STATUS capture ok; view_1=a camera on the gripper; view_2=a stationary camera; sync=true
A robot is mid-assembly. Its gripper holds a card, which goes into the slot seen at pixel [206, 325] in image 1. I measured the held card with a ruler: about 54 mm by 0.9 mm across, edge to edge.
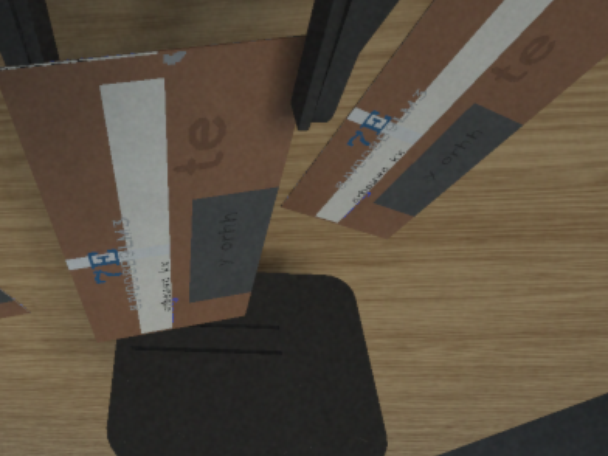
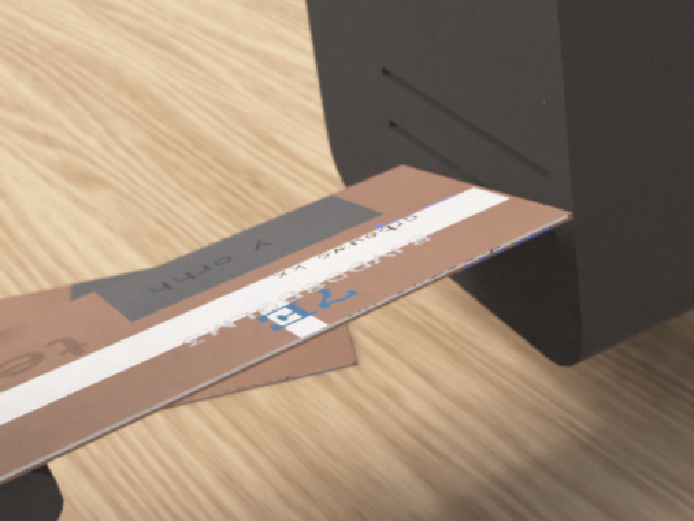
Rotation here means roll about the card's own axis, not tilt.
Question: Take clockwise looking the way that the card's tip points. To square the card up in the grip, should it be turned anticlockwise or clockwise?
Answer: Clockwise
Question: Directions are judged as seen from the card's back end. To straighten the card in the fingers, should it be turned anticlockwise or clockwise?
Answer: Clockwise
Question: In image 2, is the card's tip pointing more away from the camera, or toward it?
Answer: Away
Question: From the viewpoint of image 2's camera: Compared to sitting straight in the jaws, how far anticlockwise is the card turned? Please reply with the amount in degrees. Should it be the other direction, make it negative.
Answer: 12
